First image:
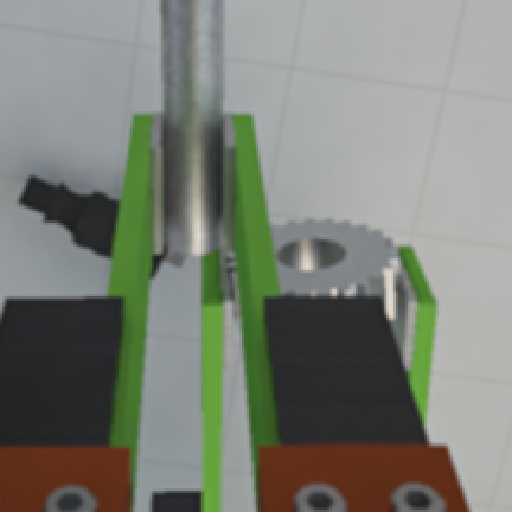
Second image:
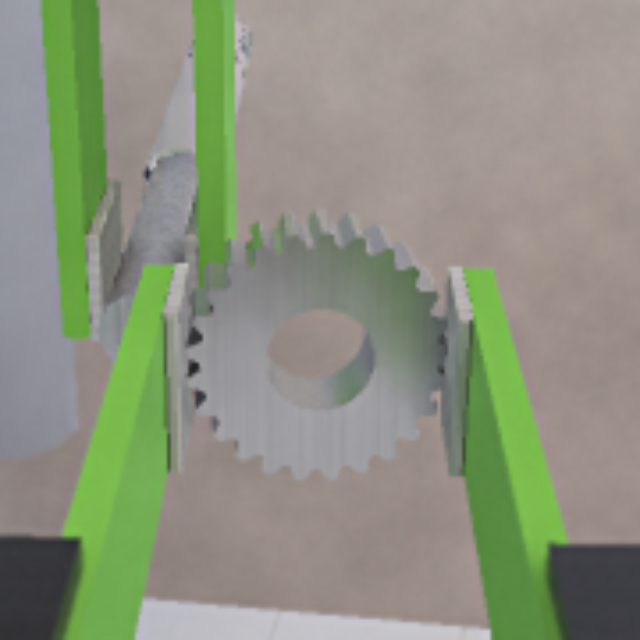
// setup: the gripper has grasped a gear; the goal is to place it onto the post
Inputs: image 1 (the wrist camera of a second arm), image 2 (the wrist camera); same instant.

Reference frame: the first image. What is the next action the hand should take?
Tilt the gear's rear end 6° left and 3° to the far side, pivoting on its leading end. Move the gear 2.14 cm left. Then slide it straight on.
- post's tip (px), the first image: [193, 240]
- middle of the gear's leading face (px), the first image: [311, 253]
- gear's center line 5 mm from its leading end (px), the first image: [313, 278]
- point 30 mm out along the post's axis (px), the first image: [194, 378]
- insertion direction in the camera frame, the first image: [0.00, -0.93, -0.36]
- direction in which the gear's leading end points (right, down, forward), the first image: [-0.10, -0.95, -0.29]
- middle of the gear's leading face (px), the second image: [313, 330]
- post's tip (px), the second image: [140, 333]
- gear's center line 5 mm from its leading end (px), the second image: [317, 345]
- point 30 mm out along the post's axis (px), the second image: [106, 455]
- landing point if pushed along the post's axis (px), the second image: [313, 323]
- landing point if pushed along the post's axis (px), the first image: [311, 244]
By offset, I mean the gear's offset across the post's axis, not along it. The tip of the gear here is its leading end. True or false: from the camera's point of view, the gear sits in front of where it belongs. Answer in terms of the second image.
True
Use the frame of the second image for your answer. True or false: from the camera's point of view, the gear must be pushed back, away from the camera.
True
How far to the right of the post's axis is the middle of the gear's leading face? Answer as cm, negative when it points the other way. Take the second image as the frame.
2.08
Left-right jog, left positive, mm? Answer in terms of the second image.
20.8 mm
